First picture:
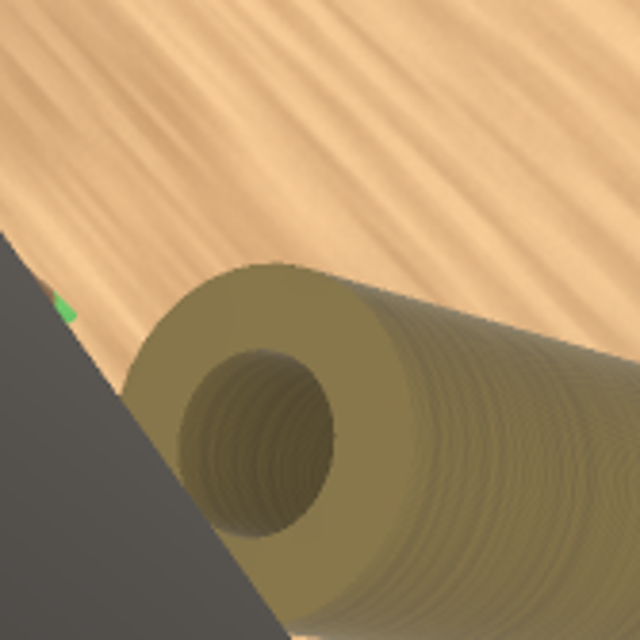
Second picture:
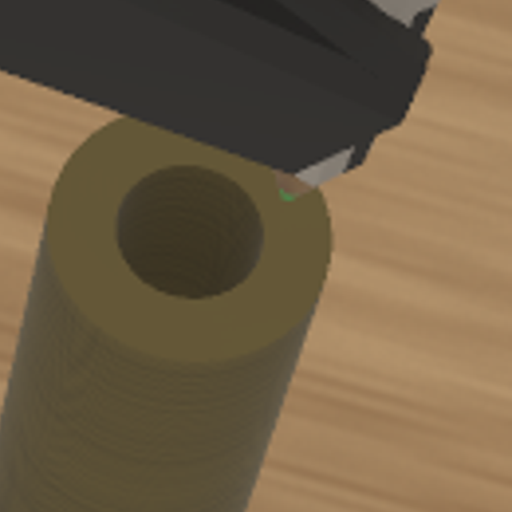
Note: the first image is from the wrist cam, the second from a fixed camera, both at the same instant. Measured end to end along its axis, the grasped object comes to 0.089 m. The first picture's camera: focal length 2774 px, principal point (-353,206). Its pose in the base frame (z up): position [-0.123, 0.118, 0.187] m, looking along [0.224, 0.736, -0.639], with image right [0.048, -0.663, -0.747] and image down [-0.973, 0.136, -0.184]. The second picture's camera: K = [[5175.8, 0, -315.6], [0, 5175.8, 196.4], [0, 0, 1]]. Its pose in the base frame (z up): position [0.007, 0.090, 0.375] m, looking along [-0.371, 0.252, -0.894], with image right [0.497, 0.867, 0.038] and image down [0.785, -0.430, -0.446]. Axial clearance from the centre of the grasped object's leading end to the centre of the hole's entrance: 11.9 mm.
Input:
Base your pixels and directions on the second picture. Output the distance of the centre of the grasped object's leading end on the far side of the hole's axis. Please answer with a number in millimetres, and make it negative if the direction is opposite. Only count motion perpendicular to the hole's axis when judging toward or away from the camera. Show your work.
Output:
The second picture: leading end at (287,195), hole at (189,231)
The first picture: leading end at (70,316), hole at (254,443)
Let g be the gap along the axis, d the offset away from the second picture's camera, and s the offset to the right in the second picture
s ≈ 5.4 mm
In the second picture it looks 3.9 mm out along the axis: 0.46 g + 0.89 d - 0.02 s = 3.9
In the first picture it looks -4.3 mm across the axis (down is positive): 0.84 d - 0.55 s = -4.3
Solving: g = 11.8 mm, d = -1.6 mm
Answer: -1.6
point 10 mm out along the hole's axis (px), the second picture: (209,163)
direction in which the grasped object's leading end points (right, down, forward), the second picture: [-0.06, 0.38, 0.92]
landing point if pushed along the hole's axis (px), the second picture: (261,275)
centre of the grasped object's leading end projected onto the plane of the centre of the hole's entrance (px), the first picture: (216,352)
